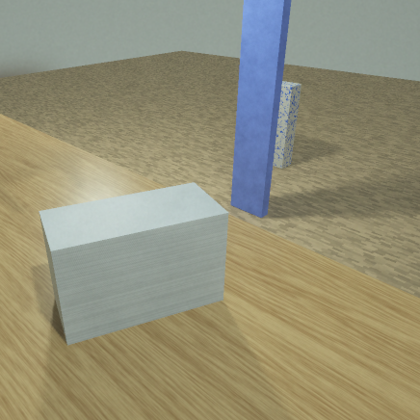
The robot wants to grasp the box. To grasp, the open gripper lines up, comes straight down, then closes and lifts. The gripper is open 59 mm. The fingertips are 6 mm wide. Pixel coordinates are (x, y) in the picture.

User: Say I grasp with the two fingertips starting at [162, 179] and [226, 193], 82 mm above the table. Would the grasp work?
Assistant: No
